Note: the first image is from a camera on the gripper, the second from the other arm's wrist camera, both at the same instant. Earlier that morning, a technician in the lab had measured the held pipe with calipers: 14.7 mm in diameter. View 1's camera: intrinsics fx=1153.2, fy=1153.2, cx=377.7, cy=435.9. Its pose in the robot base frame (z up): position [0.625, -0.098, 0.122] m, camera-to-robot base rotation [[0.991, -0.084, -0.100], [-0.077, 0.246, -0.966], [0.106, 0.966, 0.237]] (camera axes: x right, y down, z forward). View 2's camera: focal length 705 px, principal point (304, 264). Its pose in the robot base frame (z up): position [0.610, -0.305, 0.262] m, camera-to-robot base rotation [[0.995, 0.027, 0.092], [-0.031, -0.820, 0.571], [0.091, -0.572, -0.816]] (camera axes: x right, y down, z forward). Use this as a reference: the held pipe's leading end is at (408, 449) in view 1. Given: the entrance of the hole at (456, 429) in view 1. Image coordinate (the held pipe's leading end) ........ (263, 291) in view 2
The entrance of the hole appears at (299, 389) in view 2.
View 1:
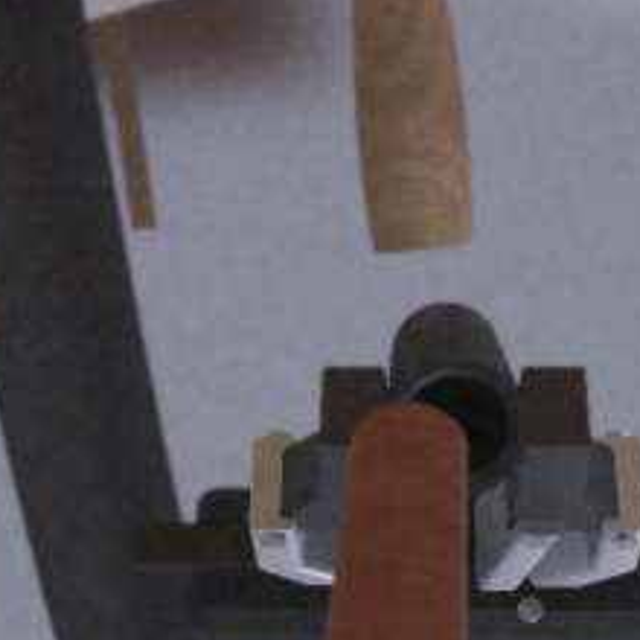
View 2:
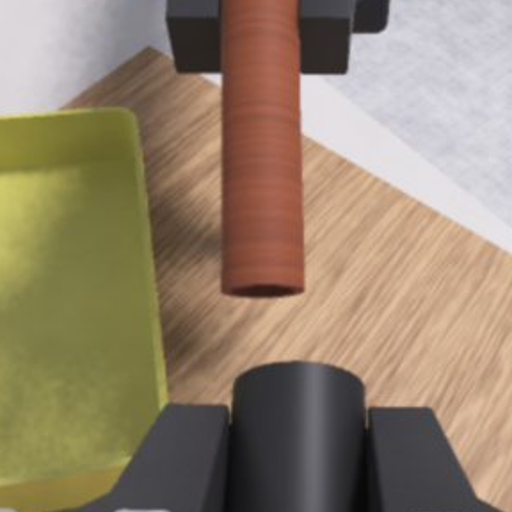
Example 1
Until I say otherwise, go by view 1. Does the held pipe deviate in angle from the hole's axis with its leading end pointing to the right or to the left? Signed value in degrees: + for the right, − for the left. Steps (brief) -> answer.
Leading end at (408, 449)
30 mm back along its center line: (397, 622)
If it were straight, that would be at (408, 531)
The difference has a component of 10.2 px to the left
At about 9.69 px/mm, that's 10.2 / 9.69 = 1.1 mm
Its tail end leans asin(1.1 / 30) = 2° that way, so its leading end points to the right
Answer: 2
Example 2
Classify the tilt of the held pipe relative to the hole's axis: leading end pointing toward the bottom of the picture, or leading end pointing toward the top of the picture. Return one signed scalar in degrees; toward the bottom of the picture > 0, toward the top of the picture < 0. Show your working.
Leading end at (408, 449)
30 mm back along its center line: (397, 622)
If it were straight, that would be at (408, 531)
The difference has a component of 98.4 px toward the bottom of the picture
At about 9.02 px/mm, that's 98.4 / 9.02 = 10.9 mm
Its tail end leans asin(10.9 / 30) = 21° that way, so its leading end points toward the top of the picture
Answer: -21
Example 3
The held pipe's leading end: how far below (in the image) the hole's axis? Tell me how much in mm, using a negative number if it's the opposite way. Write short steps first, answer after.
Leading end at (408, 449), hole at (456, 429)
Gap along the axis ≈ 19.4 mm
Pushed straight in, it lands at (409, 411)
Its miss has a component of 17.3 px toward the top of the picture
Scale that way ≈ 6.79 px/mm
Offset = 17.3 / 6.79 = 2.5 mm
Answer: -2.5
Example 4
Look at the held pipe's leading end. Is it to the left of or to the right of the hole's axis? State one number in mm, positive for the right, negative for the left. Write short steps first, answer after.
Leading end at (408, 449), hole at (456, 429)
Gap along the axis ≈ 19.4 mm
Pushed straight in, it lands at (409, 411)
Its miss has a component of 47.1 px to the left
Scale that way ≈ 7.02 px/mm
Offset = 47.1 / 7.02 = 6.7 mm
Answer: -6.7
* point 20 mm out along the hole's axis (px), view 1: (462, 470)
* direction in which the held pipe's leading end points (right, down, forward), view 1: [0.06, -0.60, 0.80]
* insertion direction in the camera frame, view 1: [0.03, -0.27, 0.96]
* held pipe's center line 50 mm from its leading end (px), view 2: (260, 30)
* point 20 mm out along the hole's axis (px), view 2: (301, 280)
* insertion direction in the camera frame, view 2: [-0.02, 0.83, -0.55]
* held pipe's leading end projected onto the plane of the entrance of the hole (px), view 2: (257, 396)
